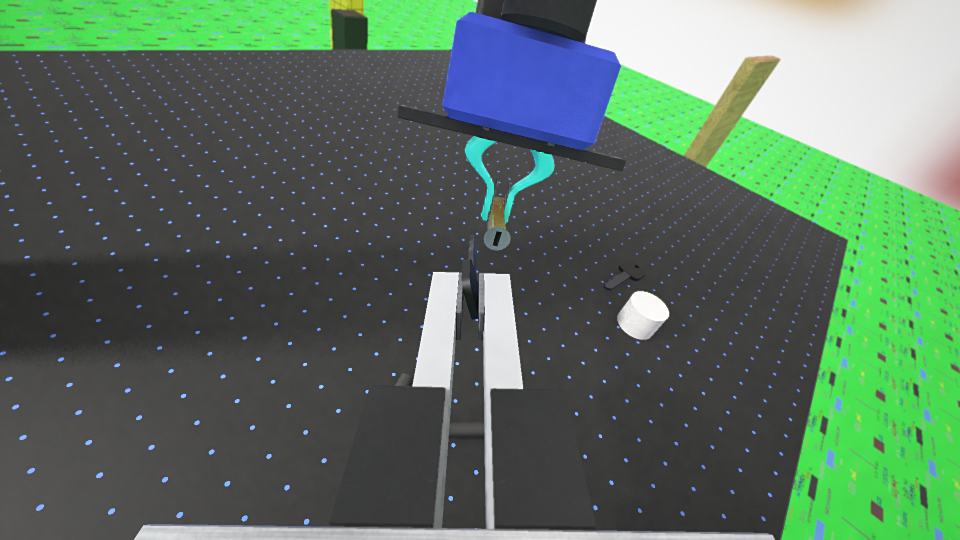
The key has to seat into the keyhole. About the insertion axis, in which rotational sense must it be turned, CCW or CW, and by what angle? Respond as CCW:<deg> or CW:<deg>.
CW:25
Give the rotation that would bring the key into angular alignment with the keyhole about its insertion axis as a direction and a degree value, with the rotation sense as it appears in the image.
clockwise 25 deg
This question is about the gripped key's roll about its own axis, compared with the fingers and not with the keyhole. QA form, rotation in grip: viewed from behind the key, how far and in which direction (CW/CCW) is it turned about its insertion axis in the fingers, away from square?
14° CCW
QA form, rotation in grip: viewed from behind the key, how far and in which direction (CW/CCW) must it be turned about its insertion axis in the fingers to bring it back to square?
14° CW
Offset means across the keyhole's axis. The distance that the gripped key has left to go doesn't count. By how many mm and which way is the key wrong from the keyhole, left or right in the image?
12.3 mm left
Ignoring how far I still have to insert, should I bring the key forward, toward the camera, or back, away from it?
I should bring it back.
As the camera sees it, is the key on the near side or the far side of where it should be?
the near side
